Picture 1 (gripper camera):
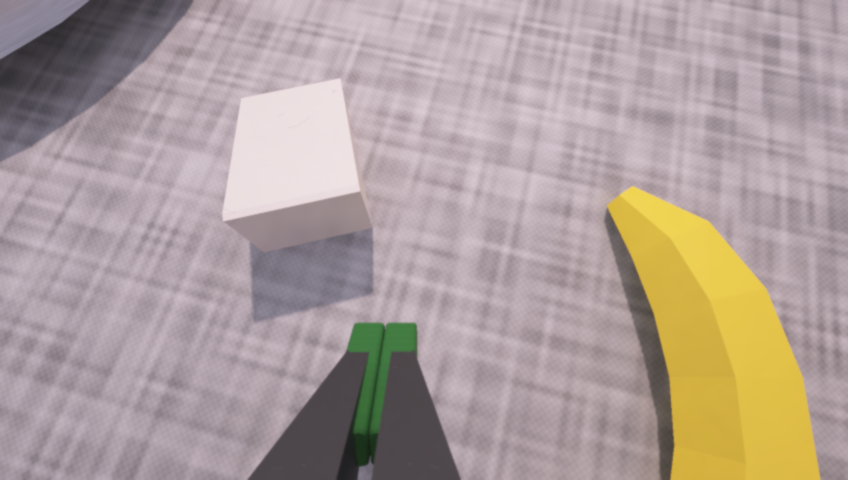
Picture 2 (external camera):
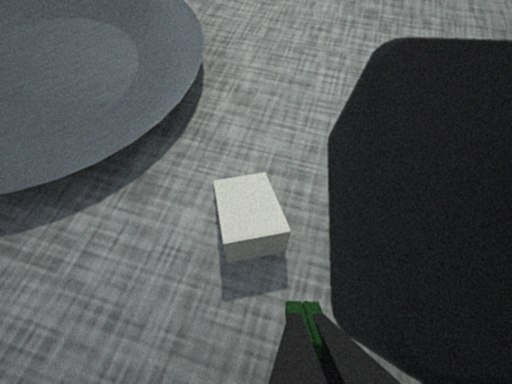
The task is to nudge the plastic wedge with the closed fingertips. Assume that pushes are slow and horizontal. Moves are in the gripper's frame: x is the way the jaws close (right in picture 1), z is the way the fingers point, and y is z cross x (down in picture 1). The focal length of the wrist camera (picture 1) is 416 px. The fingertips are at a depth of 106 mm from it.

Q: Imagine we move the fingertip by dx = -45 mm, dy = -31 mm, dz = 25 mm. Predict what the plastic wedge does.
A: It slides, and turns clockwise by about 30° (seen from above).

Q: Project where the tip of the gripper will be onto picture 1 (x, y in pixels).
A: [231, 194]
